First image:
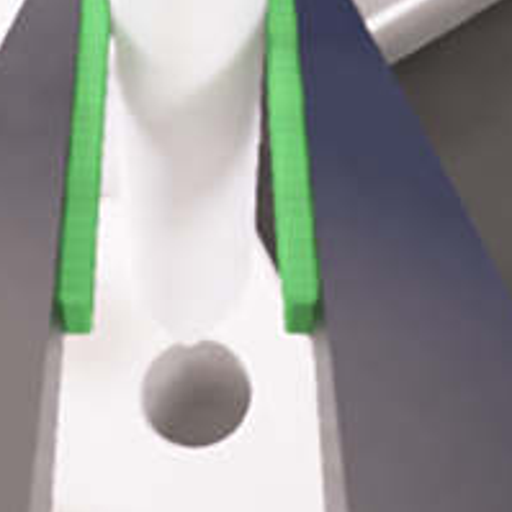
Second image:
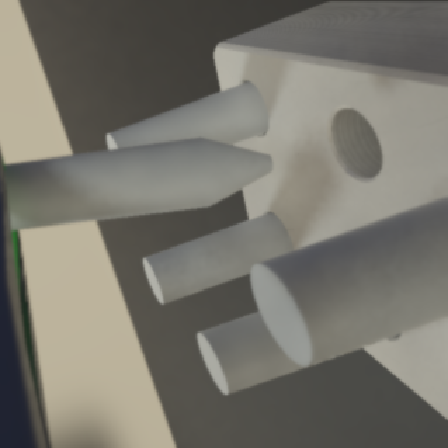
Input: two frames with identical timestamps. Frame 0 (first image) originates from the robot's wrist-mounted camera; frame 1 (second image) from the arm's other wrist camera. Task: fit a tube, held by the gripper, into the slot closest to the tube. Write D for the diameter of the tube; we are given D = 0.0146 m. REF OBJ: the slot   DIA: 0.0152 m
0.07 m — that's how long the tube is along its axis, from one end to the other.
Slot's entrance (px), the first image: [196, 390]
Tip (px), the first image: [188, 332]
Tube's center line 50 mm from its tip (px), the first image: [188, 55]
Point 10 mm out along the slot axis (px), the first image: [188, 366]
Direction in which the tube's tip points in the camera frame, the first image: [0.00, 0.71, 0.70]
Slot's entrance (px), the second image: [353, 144]
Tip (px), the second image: [269, 163]
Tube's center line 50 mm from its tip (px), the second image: [29, 194]
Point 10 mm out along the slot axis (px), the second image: [305, 161]
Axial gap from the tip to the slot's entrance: 16.3 mm
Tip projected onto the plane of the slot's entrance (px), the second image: [346, 135]
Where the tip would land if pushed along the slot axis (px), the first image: [201, 374]

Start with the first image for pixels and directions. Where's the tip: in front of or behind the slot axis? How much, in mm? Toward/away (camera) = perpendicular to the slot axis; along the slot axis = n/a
Behind, 1.9 mm

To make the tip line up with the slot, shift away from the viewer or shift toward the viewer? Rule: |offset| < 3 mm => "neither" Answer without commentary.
neither

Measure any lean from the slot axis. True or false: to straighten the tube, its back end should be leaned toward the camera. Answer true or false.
true

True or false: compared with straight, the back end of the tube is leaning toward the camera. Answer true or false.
false

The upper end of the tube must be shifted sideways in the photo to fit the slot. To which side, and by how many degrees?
Left, 10°

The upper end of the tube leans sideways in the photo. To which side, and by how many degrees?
Right, 10°

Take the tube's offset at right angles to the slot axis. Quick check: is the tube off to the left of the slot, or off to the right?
It's off to the right.
